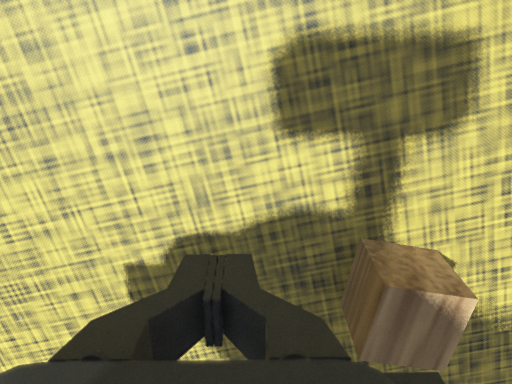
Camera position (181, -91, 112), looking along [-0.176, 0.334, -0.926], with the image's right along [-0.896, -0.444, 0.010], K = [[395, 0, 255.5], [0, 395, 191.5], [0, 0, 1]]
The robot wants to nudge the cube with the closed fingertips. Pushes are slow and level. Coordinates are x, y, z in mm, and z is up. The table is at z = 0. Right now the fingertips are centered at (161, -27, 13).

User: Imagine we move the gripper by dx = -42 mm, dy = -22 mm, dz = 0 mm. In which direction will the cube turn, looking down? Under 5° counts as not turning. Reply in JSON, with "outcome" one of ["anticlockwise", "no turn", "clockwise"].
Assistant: {"outcome": "clockwise"}
